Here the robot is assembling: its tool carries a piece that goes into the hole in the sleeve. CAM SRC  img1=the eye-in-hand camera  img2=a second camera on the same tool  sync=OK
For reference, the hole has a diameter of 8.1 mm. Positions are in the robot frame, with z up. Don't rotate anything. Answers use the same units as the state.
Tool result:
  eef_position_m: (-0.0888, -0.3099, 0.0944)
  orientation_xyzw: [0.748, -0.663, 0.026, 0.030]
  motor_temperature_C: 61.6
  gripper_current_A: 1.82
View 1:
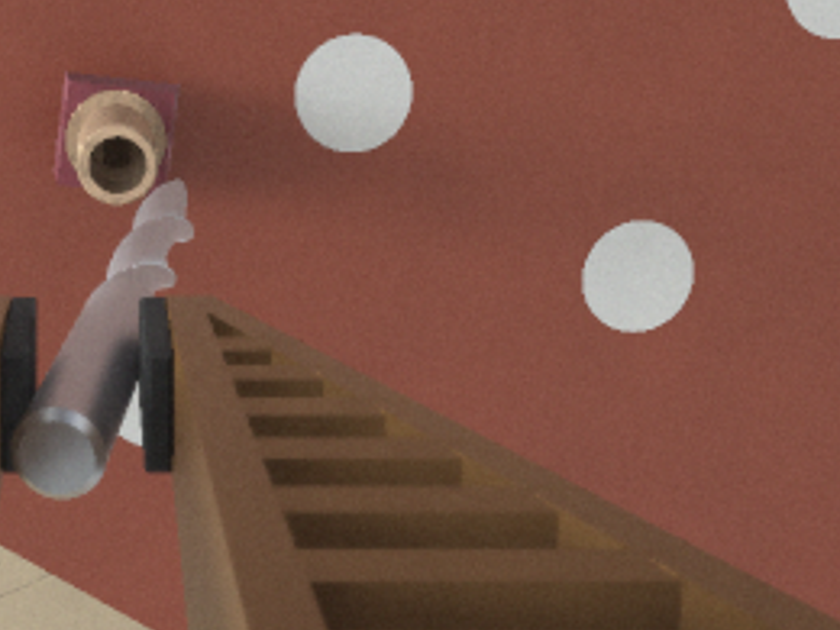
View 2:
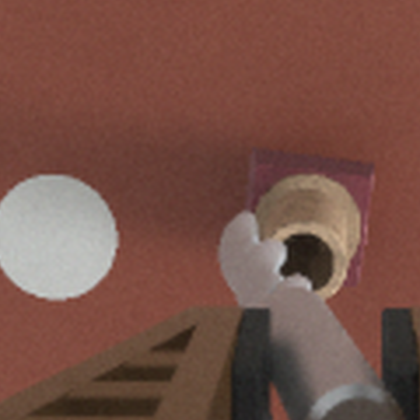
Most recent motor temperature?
61.6 C
